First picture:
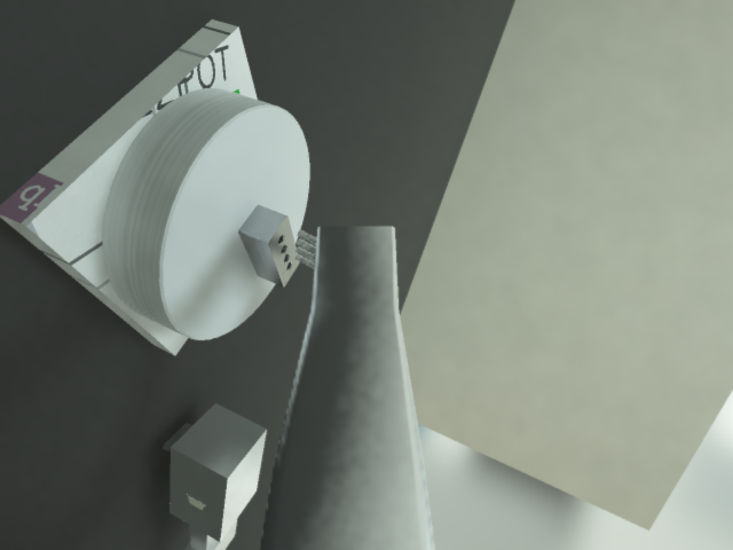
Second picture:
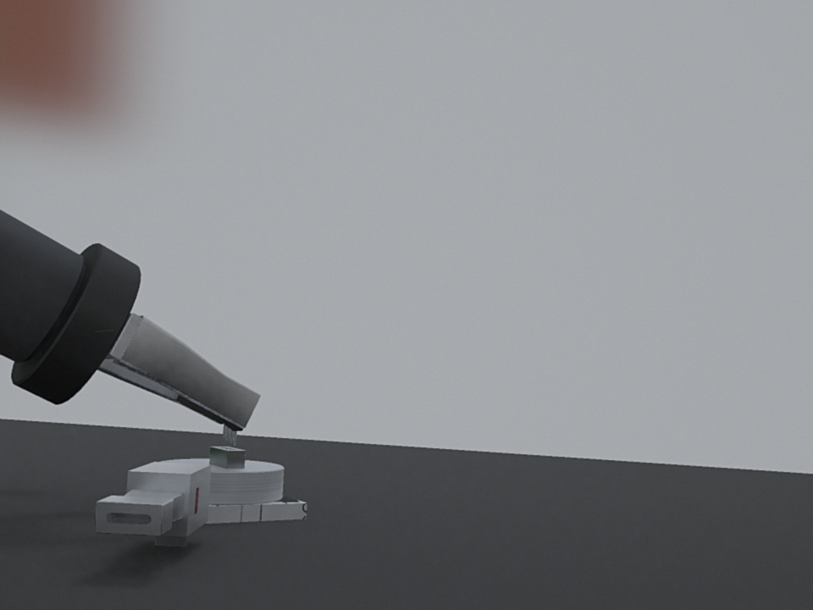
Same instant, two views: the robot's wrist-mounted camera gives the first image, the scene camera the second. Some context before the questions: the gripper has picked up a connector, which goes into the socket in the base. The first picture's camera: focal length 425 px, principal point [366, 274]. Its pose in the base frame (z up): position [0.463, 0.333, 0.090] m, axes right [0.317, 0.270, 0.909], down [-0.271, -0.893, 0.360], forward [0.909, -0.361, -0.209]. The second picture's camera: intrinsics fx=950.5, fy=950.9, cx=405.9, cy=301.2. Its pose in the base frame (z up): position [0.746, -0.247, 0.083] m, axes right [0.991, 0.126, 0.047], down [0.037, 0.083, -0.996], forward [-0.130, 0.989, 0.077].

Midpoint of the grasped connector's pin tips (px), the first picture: [297, 245]
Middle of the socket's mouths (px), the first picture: [285, 253]
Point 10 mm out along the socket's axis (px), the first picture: [313, 265]
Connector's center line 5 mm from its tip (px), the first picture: [311, 252]
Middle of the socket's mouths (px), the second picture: [227, 448]
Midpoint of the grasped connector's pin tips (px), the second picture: [228, 441]
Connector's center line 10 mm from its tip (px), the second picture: [230, 424]
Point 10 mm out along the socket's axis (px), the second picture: [228, 430]
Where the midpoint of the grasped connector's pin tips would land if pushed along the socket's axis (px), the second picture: [228, 447]
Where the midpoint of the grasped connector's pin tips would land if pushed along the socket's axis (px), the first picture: [286, 240]
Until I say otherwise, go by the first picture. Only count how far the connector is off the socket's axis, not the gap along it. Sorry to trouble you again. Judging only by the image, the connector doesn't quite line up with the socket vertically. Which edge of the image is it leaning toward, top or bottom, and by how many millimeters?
Top, 3.9 mm
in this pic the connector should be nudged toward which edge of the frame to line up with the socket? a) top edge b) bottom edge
b
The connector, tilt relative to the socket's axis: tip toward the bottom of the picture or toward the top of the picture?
Up
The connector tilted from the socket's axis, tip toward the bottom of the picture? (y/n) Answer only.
No
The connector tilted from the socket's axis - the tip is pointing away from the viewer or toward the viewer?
Toward
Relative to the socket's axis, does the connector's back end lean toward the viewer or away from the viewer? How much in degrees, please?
Away, 11°
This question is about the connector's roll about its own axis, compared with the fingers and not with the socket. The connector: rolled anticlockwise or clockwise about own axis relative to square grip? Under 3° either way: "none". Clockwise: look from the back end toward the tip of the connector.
none
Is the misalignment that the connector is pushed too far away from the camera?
No
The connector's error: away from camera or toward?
Toward the camera.
